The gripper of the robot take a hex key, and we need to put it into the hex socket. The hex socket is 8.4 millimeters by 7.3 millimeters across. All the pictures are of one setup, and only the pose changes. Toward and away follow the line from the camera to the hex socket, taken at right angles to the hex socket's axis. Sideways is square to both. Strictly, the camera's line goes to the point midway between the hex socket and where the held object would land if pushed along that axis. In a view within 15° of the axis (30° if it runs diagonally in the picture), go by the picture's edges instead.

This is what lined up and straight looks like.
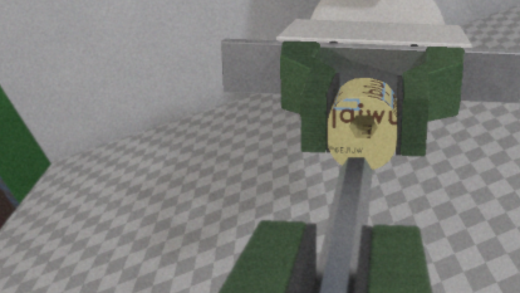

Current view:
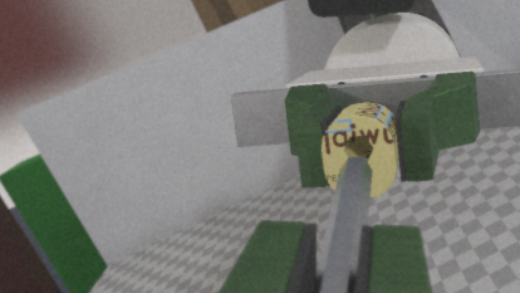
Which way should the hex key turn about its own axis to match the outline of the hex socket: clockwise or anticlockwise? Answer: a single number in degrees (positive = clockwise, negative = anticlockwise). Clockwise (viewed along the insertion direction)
-8.4
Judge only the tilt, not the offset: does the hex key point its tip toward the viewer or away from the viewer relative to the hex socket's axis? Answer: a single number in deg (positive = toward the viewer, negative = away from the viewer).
6.5
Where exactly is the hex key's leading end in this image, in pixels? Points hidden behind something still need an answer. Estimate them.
(356, 169)

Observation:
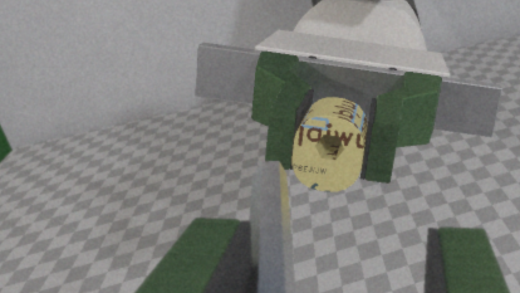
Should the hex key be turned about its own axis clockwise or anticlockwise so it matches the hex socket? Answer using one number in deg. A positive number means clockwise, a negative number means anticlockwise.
1.9
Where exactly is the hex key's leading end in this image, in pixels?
(269, 173)

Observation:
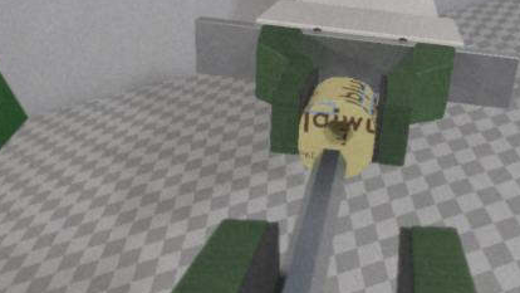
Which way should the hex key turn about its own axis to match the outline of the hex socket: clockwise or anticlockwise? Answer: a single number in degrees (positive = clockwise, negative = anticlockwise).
0.0
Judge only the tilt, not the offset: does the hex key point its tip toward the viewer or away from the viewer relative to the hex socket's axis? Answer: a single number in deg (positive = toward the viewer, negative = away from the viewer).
0.1
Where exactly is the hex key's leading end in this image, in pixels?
(331, 160)

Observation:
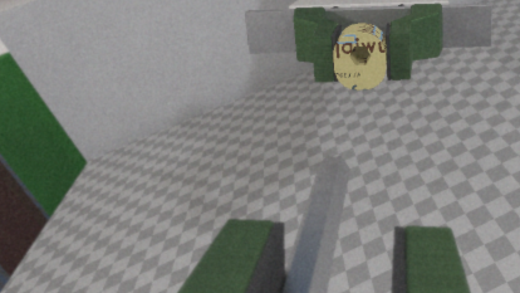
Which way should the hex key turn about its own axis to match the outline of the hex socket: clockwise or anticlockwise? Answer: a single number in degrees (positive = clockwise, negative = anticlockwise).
0.2
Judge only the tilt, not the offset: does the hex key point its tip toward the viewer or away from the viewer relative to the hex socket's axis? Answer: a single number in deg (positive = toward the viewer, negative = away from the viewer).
0.0
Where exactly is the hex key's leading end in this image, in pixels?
(334, 168)

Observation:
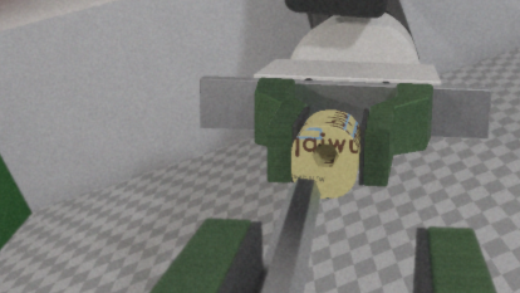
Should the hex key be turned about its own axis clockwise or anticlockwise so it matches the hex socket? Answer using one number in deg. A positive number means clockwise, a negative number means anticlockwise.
-6.5
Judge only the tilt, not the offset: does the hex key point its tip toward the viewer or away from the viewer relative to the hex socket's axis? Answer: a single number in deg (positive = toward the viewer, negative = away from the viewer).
-5.8
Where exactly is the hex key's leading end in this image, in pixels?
(304, 191)

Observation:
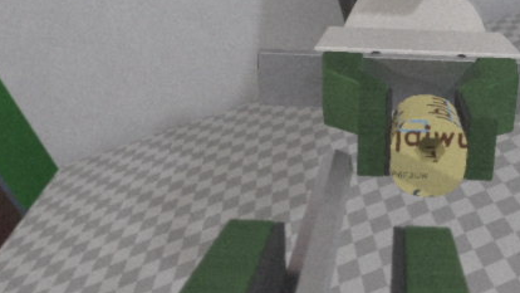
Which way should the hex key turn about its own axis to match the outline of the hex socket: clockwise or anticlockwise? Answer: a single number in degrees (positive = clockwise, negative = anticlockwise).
-22.1
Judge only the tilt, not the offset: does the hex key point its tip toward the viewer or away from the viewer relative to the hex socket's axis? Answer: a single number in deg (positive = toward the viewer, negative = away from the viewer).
2.9
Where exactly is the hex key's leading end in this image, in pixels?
(338, 162)

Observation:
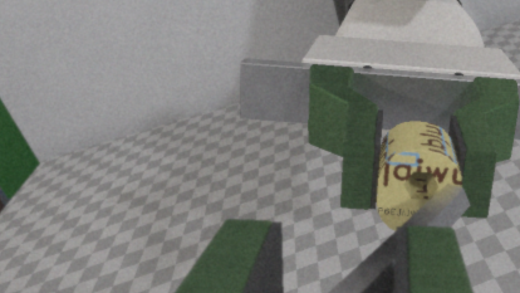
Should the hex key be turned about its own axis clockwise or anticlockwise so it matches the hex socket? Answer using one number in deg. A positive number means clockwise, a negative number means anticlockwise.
1.8
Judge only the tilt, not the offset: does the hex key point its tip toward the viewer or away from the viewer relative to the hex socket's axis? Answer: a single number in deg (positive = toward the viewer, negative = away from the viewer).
-13.8
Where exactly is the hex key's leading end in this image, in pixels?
(454, 199)
